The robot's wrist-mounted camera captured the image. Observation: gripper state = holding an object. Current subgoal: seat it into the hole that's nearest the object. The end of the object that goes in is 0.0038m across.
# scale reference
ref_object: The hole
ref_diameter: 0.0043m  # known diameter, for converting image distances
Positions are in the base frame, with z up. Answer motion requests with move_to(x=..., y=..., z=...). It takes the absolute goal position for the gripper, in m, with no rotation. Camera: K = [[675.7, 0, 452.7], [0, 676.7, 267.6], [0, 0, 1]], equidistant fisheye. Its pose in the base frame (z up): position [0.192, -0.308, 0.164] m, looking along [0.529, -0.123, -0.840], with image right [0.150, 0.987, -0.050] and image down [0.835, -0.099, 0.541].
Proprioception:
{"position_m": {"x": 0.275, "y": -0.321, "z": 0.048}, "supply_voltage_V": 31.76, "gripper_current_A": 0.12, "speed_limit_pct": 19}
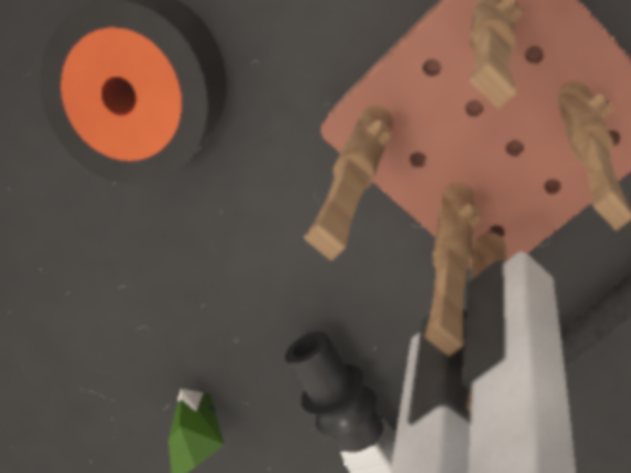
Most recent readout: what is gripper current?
0.12 A
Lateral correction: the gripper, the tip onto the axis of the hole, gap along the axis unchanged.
move_to(x=0.276, y=-0.319, z=0.048)
